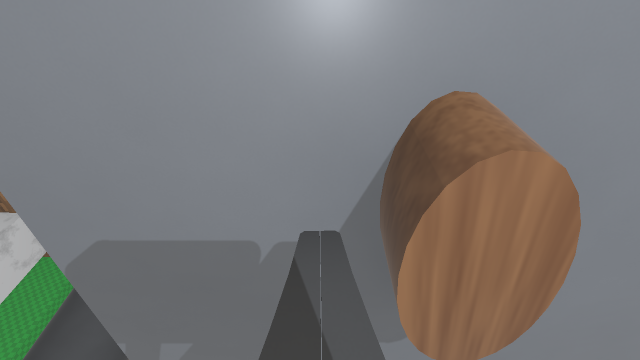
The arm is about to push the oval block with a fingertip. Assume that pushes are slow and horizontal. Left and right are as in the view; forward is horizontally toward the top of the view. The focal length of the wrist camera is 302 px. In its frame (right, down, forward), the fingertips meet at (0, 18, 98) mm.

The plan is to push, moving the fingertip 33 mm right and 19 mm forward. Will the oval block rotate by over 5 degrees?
Yes.
